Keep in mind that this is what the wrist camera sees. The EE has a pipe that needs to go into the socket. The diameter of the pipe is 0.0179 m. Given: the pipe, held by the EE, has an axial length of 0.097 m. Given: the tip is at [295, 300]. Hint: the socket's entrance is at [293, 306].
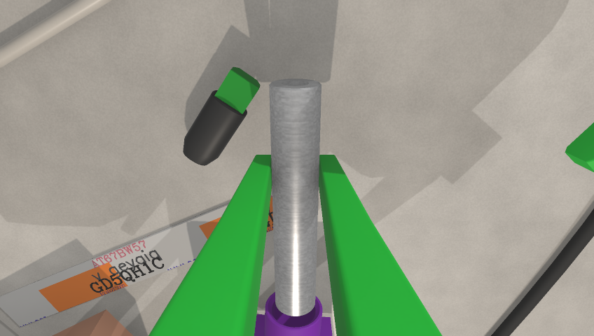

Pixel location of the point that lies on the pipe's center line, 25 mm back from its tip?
[295, 255]
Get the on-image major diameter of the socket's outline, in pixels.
44 px
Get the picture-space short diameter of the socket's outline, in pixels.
33 px
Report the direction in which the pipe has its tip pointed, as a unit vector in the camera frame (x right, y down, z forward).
[0.00, 0.91, 0.41]
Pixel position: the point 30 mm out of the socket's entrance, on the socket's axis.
[297, 252]
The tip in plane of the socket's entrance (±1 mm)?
no
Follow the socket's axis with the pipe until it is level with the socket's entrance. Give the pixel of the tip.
[294, 308]
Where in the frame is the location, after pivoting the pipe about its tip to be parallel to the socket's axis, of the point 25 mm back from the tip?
[298, 255]
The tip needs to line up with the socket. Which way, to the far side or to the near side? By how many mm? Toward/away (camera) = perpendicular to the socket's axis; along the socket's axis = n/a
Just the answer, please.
far side, 1 mm
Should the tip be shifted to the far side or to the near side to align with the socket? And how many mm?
far side, 1 mm
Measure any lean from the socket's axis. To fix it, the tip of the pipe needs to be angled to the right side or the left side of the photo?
It needs to be angled to the left side.
